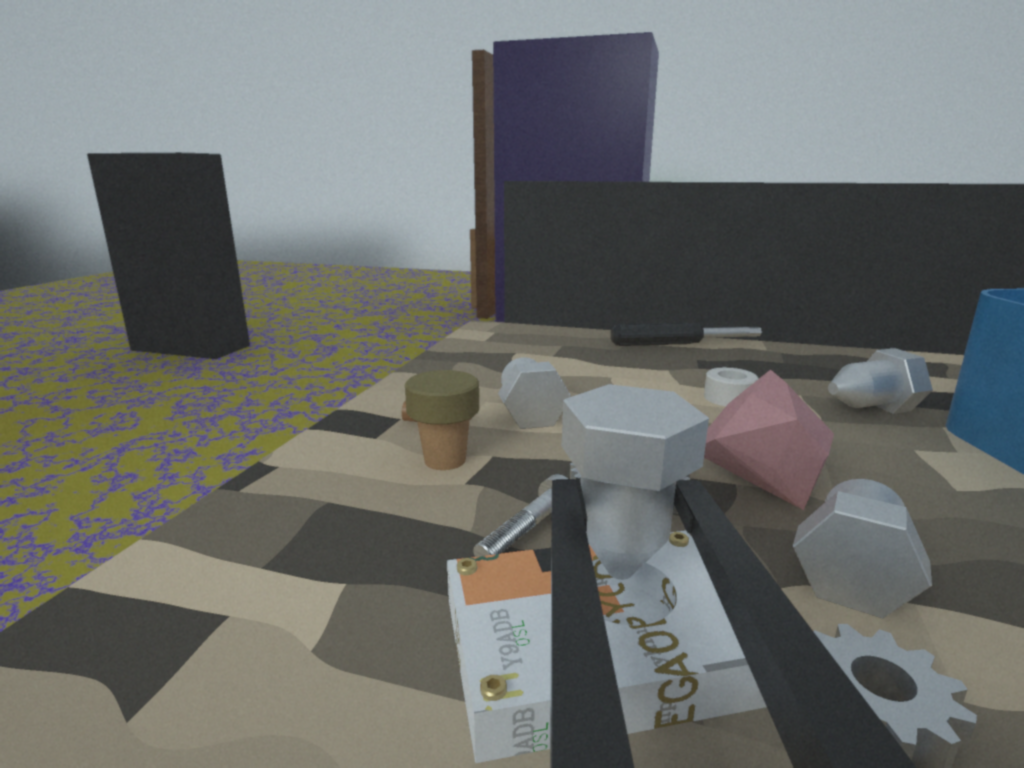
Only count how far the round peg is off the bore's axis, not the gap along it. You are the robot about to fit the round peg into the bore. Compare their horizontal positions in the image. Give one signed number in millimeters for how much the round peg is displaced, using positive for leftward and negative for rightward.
+1.5 mm

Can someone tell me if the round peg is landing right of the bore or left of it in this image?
It's landing left of it.

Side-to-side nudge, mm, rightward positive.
1.5 mm
